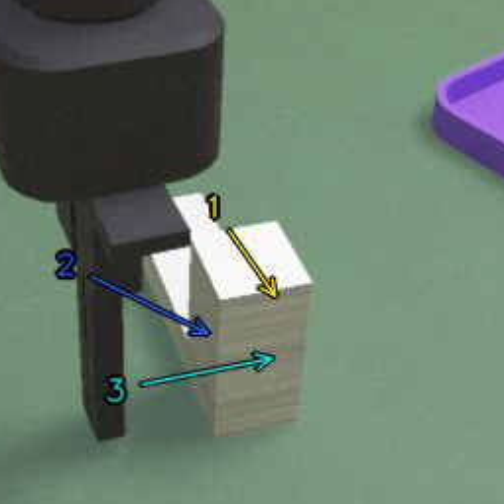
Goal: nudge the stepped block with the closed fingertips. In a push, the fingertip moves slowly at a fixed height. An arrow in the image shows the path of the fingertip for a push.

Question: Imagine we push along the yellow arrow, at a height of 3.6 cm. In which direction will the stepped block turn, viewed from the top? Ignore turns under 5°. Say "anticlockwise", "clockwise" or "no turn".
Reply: clockwise
